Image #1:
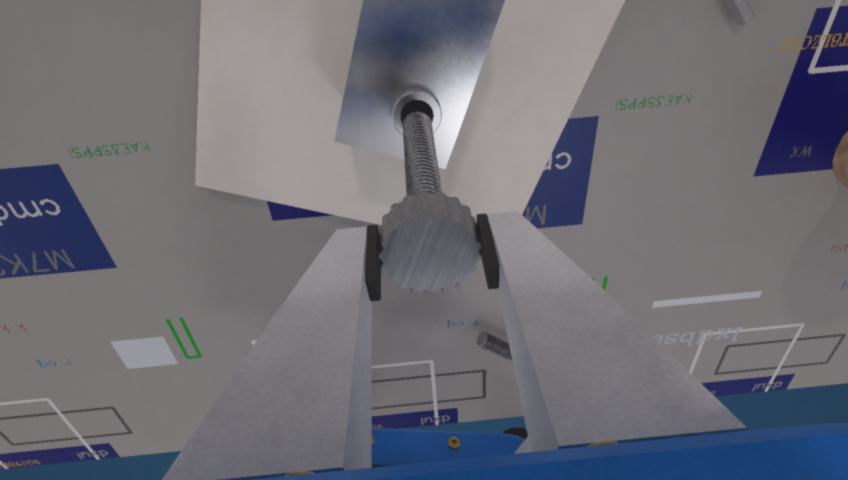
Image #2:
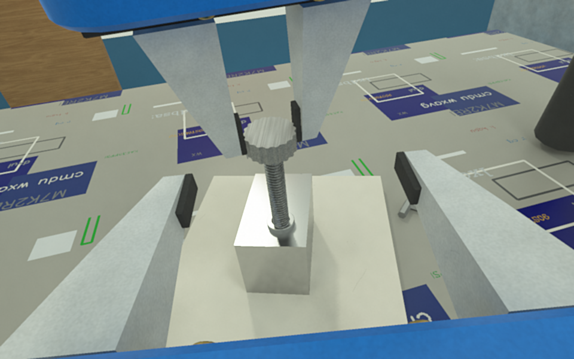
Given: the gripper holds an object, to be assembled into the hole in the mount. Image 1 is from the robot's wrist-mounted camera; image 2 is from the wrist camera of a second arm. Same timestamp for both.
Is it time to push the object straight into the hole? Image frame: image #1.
No. Tilt the object's tail end 7° towards the camera, pivoting on its tip. Shift the object 3 mm towards the camera. Then guide it straight in.
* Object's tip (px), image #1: (417, 124)
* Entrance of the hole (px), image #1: (417, 116)
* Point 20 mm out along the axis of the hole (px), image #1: (420, 140)
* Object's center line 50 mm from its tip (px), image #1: (426, 217)
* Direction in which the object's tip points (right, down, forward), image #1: [-0.06, -0.67, 0.74]
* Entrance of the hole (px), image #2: (280, 219)
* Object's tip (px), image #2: (281, 221)
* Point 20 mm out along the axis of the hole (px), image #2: (277, 193)
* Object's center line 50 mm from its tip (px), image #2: (272, 156)
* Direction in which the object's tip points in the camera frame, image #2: [0.05, 0.71, 0.70]
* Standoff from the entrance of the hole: 1 mm
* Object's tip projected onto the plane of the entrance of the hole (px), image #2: (281, 222)
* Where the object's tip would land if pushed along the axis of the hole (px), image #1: (417, 123)
